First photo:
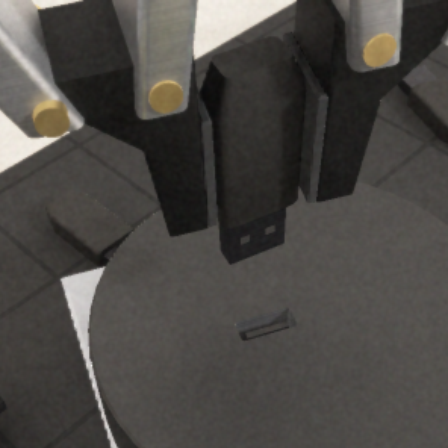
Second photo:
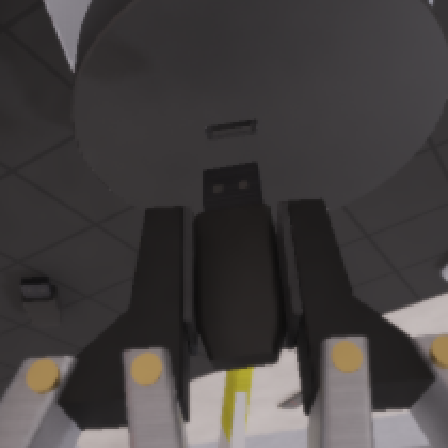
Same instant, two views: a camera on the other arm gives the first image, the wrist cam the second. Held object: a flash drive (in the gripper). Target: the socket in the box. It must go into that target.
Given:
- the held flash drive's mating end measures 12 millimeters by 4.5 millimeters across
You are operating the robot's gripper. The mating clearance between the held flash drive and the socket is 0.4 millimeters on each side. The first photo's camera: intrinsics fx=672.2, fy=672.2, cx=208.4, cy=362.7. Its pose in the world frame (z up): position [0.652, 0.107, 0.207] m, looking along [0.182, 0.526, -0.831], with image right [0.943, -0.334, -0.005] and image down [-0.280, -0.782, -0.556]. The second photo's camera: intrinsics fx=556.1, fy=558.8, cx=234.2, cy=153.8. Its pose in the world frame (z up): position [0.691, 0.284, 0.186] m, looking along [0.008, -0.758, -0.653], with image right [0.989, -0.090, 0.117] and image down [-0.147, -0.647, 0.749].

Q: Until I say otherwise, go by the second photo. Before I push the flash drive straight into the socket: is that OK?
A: Not yet. Swing the flash drive's back end 3 degrees to the right, pivoting on its leading end. Twist it 6 degrees clockwise, as seen from its back end. Shift the flash drive 2 mm to the right and 6 mm further from the camera. Then push it straight in.
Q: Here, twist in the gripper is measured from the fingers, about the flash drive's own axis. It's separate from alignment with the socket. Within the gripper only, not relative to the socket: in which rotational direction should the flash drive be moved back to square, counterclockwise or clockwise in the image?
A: Clockwise
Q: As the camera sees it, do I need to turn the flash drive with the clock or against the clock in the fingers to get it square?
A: with
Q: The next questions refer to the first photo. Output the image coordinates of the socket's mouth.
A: [266, 324]
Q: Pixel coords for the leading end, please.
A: [252, 247]
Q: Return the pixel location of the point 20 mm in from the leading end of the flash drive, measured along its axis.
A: [252, 168]
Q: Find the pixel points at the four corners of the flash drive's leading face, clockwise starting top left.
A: [219, 250], [274, 228], [284, 243], [229, 266]
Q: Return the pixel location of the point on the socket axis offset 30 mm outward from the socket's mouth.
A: [277, 221]
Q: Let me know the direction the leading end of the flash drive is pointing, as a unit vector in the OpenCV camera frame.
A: [0.06, 0.53, 0.85]
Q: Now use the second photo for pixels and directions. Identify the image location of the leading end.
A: [231, 171]
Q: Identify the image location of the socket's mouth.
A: [231, 130]
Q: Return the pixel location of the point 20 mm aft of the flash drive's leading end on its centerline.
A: [237, 253]
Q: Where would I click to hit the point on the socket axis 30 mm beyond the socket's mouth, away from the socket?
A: [248, 233]
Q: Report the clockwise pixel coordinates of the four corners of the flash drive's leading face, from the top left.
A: [201, 169], [256, 160], [260, 173], [206, 182]
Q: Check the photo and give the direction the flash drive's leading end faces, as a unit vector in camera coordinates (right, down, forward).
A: [-0.06, -0.76, 0.64]
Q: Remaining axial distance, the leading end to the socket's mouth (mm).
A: 18 mm
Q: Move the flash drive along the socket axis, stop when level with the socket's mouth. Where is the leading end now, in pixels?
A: [222, 113]
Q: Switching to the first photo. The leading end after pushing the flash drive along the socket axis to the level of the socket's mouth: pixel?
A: [248, 304]
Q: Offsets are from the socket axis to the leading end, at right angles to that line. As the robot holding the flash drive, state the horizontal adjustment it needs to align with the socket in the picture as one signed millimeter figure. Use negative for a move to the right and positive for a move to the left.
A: -4 mm
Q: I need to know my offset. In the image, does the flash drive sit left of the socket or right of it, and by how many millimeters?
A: Left of it, 4 mm
